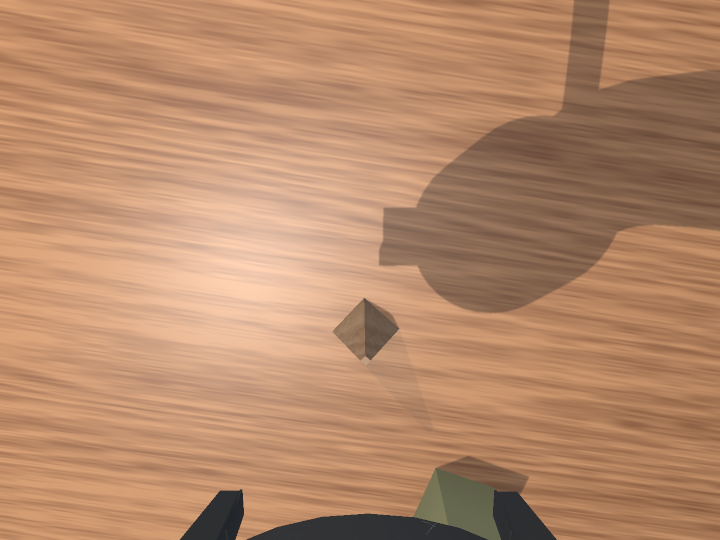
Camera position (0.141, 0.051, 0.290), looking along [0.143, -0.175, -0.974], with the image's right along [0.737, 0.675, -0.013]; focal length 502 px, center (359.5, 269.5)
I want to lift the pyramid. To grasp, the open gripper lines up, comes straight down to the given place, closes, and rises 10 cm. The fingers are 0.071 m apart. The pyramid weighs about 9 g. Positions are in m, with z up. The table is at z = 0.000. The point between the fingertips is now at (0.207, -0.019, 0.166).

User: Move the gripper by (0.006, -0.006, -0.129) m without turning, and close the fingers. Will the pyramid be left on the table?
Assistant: No.
